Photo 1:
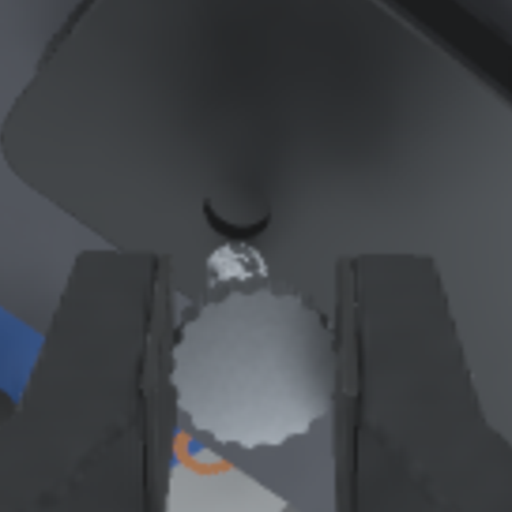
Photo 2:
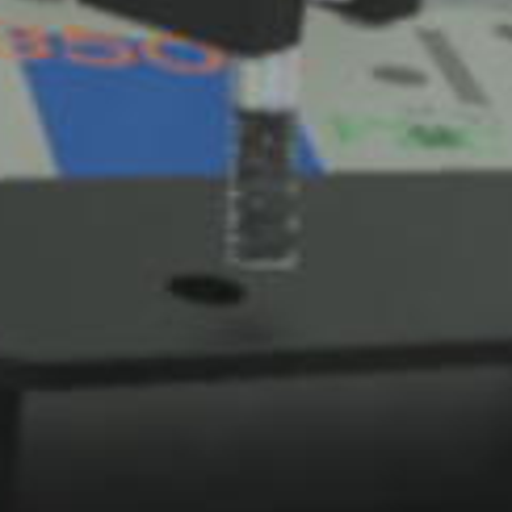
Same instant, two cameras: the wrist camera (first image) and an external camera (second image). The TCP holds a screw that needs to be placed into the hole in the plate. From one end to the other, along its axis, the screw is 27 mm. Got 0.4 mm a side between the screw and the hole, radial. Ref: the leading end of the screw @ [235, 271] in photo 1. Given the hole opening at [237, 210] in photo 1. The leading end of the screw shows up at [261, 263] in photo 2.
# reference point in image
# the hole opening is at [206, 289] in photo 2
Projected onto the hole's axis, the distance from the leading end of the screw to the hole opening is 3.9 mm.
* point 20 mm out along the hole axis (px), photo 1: [211, 314]
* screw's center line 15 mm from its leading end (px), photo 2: [264, 84]
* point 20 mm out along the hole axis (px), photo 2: [230, 66]
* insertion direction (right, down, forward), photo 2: [-0.19, 0.85, 0.49]
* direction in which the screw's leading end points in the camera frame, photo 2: [-0.06, 0.96, 0.28]
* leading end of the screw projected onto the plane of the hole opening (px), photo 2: [257, 305]
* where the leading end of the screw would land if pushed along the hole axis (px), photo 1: [239, 252]

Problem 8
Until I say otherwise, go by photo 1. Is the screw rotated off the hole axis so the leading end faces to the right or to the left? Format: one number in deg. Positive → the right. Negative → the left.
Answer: -8

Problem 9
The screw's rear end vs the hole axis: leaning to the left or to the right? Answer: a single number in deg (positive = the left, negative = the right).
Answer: -8

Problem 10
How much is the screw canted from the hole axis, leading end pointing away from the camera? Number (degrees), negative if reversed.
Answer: 14

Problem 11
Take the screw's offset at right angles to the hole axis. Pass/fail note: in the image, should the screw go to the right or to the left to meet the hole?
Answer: To the left

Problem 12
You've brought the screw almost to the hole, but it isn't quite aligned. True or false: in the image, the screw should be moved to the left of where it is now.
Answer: True

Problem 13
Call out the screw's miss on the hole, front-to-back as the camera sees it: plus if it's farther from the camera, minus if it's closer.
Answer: +4.6 mm

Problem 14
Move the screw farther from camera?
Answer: No

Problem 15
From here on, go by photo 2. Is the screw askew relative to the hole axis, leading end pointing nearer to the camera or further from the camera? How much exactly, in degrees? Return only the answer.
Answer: nearer, 15 degrees
